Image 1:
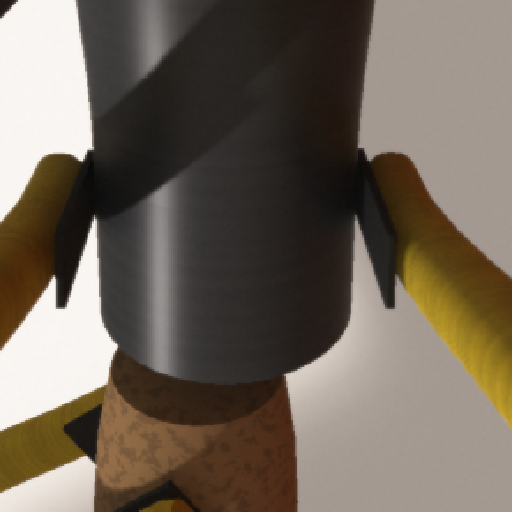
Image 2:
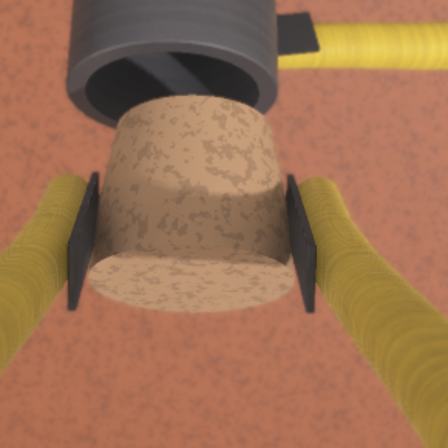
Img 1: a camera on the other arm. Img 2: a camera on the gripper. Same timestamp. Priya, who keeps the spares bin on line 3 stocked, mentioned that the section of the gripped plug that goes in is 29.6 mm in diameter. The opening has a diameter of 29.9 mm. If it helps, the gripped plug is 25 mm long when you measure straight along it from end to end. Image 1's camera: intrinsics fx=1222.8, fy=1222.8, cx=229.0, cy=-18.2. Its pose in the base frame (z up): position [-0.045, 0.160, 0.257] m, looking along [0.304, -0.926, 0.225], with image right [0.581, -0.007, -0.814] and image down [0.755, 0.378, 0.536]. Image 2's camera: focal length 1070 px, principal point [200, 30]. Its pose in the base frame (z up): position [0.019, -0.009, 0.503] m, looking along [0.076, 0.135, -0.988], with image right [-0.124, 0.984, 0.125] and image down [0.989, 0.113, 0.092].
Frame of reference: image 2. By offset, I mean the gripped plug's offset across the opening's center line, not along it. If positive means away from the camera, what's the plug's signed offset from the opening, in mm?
-3.6 mm
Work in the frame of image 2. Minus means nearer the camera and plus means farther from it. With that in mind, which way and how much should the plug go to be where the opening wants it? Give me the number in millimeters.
+3.6 mm
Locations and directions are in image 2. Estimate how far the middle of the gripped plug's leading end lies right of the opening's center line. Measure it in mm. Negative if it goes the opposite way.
3.8
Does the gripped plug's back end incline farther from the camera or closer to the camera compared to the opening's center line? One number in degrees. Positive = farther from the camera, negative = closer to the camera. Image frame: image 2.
-1.1
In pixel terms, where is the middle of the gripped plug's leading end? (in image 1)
[197, 365]
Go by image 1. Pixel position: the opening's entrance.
[225, 302]
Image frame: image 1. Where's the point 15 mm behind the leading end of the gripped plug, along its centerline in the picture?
[196, 446]
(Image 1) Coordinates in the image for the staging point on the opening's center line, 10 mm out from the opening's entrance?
[225, 358]
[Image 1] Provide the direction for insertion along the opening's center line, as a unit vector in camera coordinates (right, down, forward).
[0.00, -0.93, -0.36]
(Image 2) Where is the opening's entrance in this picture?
[172, 94]
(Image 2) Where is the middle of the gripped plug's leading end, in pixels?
[194, 131]
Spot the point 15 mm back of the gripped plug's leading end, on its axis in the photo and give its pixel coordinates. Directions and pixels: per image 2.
[192, 217]
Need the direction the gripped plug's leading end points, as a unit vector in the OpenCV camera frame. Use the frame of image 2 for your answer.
[0.01, -0.85, 0.53]
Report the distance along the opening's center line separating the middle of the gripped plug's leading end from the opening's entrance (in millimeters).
8.7
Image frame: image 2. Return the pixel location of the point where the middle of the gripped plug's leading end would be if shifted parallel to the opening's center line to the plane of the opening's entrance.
[194, 85]
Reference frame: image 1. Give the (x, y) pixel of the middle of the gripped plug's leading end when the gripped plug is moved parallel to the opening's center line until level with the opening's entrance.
[196, 315]
